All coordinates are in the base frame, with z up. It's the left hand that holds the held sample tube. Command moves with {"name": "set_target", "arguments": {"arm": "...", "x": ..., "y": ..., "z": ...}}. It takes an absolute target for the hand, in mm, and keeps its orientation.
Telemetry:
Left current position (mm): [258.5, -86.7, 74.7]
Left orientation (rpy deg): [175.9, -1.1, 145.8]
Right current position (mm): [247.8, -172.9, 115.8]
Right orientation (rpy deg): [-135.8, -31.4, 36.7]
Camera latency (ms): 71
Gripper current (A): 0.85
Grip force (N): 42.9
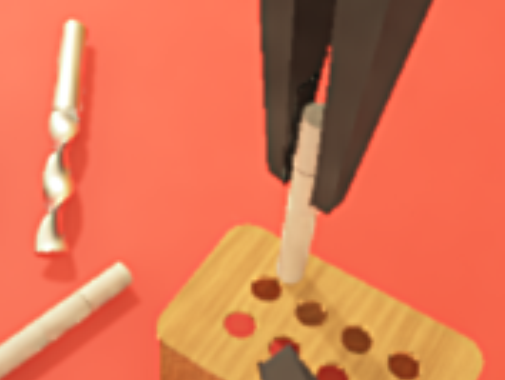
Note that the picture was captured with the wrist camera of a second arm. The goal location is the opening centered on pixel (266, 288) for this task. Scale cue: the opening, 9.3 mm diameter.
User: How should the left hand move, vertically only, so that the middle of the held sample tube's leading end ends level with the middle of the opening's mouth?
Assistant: {"name": "set_target", "arguments": {"arm": "left", "x": 258.5, "y": -86.7, "z": 74.3}}
